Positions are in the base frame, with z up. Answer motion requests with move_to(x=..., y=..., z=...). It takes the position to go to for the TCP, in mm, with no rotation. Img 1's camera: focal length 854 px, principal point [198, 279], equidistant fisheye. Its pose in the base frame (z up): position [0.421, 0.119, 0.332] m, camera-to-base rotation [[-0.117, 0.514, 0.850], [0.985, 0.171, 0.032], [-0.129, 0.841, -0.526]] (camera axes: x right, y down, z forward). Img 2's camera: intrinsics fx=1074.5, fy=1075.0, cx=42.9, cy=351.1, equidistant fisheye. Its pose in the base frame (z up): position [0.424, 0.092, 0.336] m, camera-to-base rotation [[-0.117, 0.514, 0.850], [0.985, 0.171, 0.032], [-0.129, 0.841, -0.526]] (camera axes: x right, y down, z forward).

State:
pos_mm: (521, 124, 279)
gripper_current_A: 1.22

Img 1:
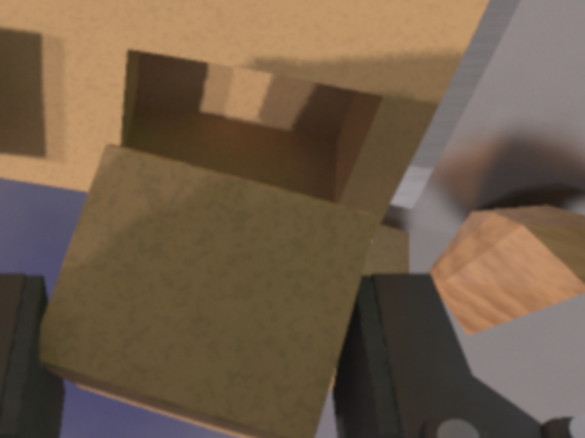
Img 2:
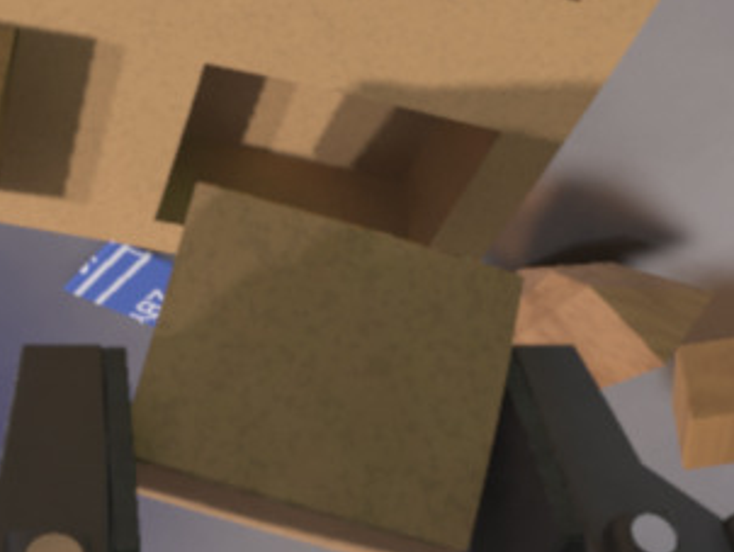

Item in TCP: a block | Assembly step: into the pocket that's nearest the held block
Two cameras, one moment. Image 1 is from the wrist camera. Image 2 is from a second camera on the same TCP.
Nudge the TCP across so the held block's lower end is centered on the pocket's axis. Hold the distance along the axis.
move_to(x=522, y=122, z=279)
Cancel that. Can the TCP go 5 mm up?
move_to(x=521, y=124, z=284)
